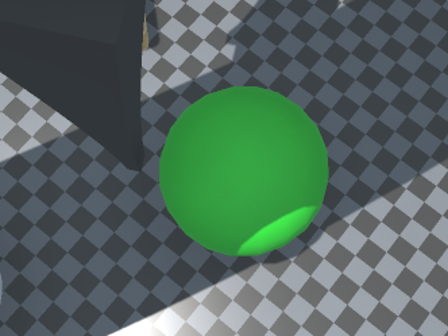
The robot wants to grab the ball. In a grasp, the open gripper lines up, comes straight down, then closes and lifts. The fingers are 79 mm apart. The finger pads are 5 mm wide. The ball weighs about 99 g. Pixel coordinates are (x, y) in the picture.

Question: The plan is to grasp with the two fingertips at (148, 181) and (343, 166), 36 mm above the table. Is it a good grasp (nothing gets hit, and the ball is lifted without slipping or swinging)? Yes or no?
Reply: Yes
